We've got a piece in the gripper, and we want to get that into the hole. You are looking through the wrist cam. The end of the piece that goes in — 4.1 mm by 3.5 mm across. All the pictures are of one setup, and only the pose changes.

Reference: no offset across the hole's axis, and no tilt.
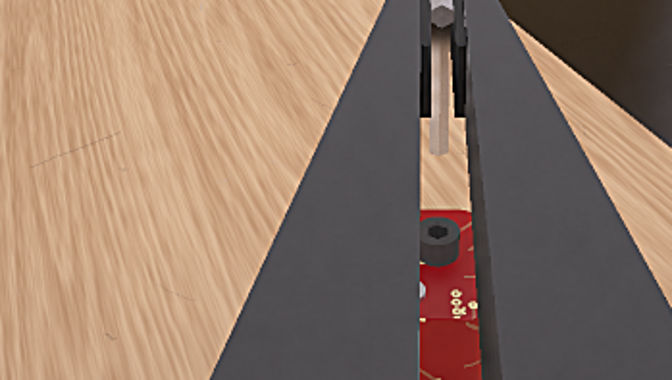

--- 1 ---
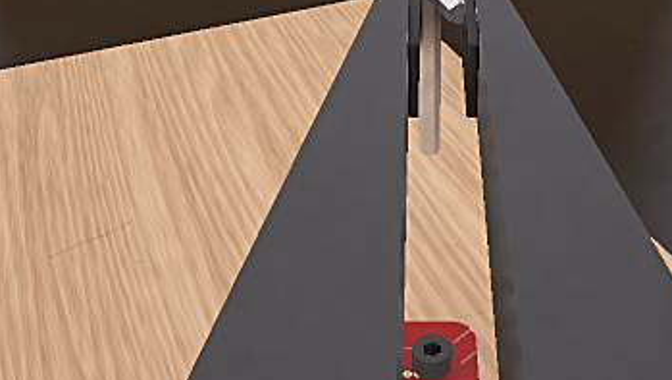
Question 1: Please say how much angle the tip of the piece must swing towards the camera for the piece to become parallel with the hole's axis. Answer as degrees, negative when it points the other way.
0
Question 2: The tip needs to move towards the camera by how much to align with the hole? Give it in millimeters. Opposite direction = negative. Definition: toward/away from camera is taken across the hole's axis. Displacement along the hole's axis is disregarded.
+3.0
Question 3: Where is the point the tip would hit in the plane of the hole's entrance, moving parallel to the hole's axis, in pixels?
[428, 338]
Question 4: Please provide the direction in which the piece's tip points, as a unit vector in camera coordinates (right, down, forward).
[0.00, 0.91, 0.41]

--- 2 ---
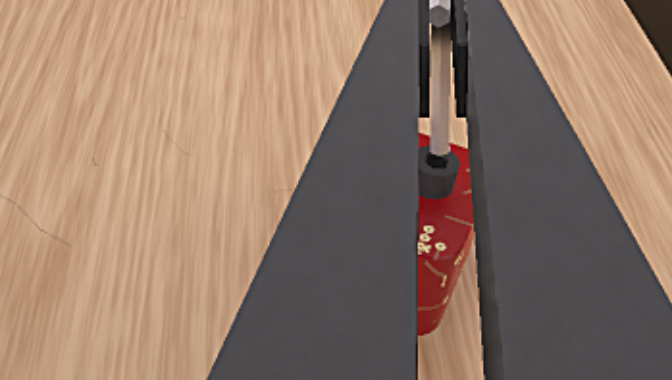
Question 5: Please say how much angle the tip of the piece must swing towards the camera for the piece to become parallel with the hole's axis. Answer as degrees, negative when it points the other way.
-2
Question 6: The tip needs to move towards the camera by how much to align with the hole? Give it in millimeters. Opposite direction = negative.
+1.5
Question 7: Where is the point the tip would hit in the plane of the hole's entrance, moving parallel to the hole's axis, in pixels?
[438, 155]
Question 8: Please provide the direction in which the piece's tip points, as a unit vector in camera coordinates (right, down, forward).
[0.00, 0.91, 0.41]

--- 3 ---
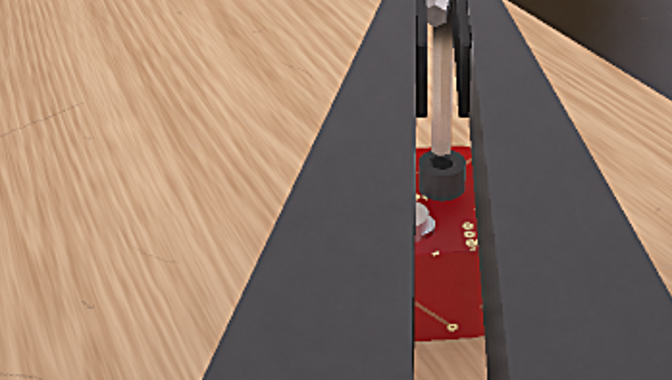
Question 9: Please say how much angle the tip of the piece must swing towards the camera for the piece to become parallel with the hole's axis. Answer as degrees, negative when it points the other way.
+1
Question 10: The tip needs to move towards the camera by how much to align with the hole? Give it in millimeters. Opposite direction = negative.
+1.5
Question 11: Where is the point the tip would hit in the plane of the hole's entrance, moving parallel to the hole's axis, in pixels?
[441, 157]
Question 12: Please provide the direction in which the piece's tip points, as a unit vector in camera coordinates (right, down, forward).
[0.00, 0.91, 0.41]
